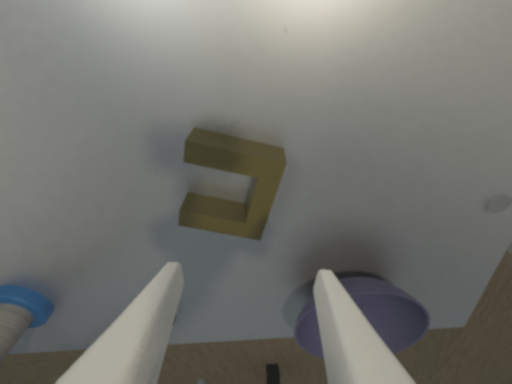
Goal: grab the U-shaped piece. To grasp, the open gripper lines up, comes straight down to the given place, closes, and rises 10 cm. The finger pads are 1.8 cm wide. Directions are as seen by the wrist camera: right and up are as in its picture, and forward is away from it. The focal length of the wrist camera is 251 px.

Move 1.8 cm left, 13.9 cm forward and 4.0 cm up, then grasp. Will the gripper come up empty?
Yes.

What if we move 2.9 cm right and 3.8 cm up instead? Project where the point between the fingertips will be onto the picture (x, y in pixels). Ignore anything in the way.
(307, 200)
